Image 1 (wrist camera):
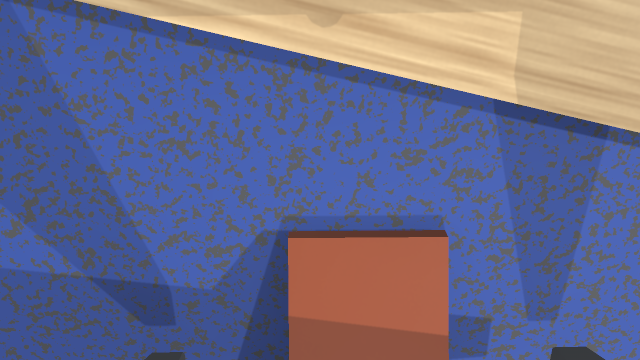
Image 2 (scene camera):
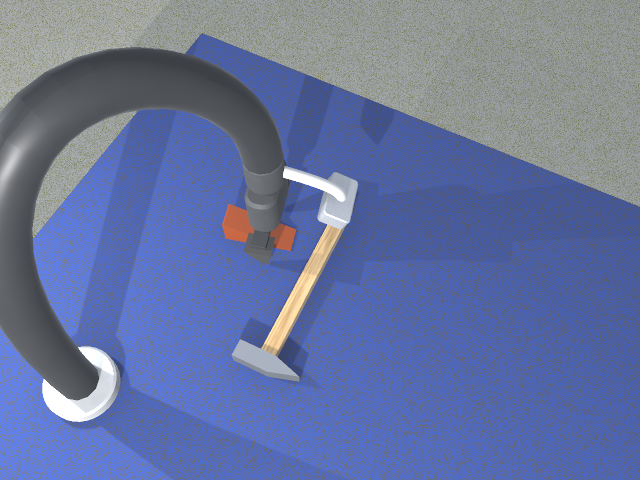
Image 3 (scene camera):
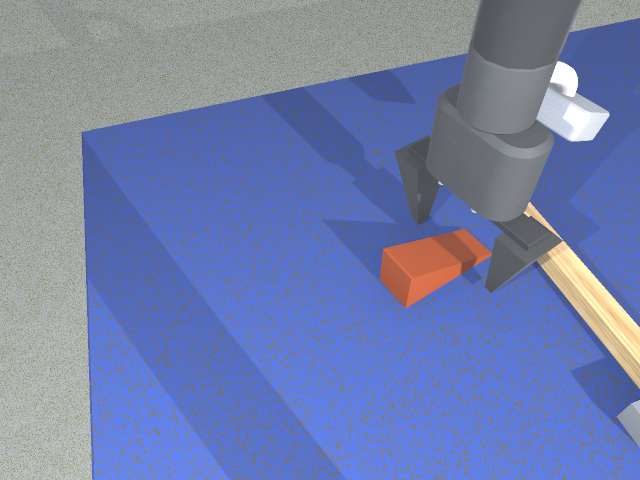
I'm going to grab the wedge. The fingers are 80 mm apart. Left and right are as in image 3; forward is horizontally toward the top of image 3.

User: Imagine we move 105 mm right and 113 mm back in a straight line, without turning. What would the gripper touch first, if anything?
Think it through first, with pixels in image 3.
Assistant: Path of the gripper's tip: [454, 252] to [635, 378]
Height above the table: 8 mm to 8 mm
After 24 mm, a finger hits the wedge at [439, 235].
Answer: The wedge
